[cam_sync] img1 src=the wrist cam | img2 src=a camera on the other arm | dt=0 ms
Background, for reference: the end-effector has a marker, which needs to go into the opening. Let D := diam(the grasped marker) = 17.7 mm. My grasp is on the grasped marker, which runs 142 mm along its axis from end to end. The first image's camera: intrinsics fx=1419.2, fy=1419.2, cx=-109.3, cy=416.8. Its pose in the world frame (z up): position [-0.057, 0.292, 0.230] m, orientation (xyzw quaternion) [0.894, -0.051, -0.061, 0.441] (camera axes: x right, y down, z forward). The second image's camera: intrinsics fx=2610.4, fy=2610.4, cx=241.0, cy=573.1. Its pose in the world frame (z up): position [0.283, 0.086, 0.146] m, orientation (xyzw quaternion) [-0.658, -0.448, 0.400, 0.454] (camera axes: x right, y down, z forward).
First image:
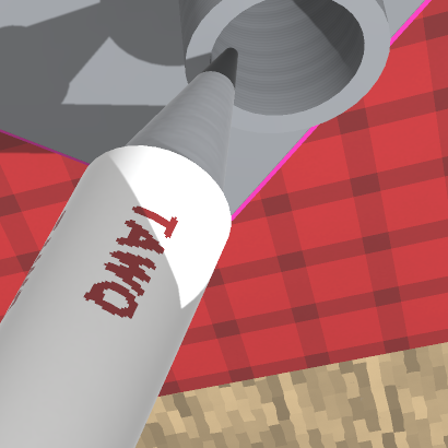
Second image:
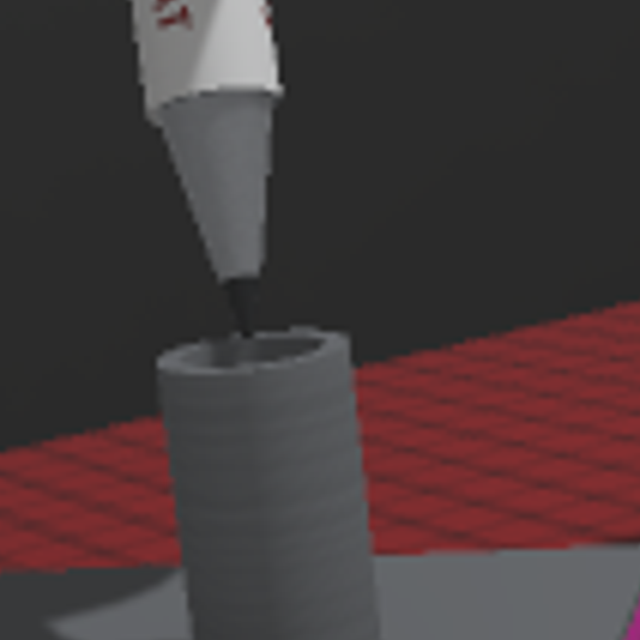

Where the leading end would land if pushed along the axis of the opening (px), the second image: (249, 341)
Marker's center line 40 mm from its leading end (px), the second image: (204, 41)
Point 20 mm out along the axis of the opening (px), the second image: (233, 195)

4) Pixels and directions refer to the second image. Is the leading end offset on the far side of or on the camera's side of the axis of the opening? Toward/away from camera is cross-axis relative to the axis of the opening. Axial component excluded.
Far side

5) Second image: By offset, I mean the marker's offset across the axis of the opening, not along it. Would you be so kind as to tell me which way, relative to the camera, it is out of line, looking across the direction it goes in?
Away from the camera
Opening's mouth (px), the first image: (286, 57)

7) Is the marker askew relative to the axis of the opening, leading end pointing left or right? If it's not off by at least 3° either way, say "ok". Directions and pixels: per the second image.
ok
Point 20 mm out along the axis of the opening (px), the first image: (304, 167)
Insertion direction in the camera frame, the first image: [0.06, -0.79, 0.60]
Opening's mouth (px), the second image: (252, 351)
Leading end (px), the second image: (248, 337)

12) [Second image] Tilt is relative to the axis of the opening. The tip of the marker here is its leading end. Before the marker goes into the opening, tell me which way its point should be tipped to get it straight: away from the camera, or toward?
Away

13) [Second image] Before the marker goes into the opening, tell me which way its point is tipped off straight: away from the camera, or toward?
Toward
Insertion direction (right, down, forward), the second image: [0.12, 0.96, 0.27]
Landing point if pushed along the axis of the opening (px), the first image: (230, 51)
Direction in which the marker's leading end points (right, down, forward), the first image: [0.42, -0.71, 0.56]
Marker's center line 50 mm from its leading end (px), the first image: (96, 324)
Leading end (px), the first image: (231, 53)

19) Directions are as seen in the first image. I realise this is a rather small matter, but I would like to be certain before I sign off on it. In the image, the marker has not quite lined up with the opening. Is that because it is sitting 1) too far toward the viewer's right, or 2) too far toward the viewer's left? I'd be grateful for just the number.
2

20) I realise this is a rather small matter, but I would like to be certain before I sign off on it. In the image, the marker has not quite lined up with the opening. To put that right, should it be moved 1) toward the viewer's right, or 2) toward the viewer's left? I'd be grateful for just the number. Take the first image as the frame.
1
